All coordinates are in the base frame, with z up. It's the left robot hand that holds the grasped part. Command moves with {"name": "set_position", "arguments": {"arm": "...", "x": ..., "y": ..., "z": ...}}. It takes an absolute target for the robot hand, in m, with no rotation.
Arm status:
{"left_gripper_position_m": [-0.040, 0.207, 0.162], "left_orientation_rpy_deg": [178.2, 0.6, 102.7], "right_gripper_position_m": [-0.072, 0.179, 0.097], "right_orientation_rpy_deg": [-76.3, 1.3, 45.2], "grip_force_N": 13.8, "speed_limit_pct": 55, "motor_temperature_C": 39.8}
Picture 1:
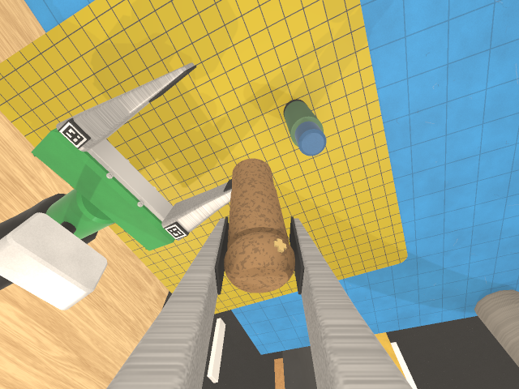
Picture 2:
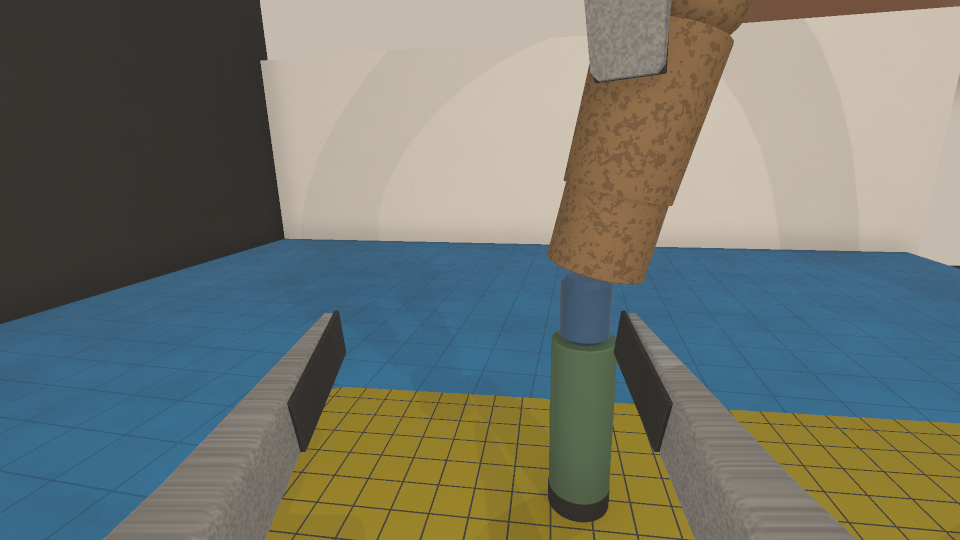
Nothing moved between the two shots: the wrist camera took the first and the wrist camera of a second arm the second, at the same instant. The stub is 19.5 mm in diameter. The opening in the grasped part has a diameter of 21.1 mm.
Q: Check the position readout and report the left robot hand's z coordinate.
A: 0.162
